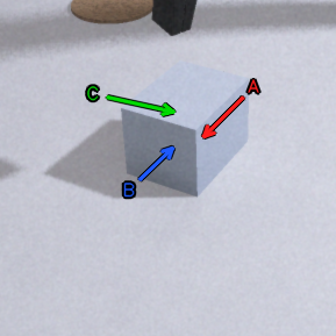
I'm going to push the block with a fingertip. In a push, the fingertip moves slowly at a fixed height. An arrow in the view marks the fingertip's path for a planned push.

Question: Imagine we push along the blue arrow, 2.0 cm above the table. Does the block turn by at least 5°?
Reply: No.
